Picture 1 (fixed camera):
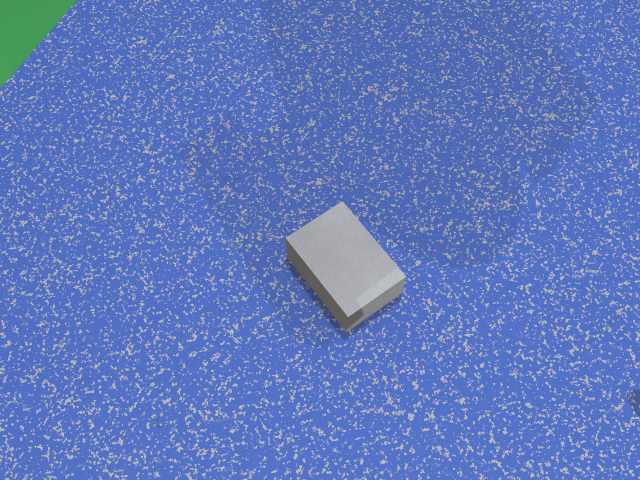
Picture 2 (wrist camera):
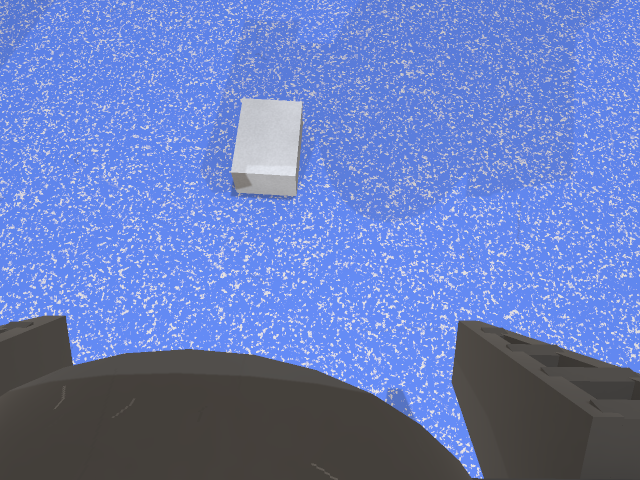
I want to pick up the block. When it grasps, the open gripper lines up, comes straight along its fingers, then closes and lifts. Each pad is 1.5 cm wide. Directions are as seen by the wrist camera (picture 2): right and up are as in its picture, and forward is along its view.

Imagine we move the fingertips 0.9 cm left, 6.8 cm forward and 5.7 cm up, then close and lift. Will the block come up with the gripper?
Yes.

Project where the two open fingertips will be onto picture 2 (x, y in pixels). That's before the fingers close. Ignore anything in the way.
[149, 145] and [376, 149]

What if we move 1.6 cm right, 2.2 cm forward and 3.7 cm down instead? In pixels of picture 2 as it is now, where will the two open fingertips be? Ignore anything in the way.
[177, 468] and [489, 470]

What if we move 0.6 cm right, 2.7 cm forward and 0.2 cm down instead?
[146, 331] and [447, 334]
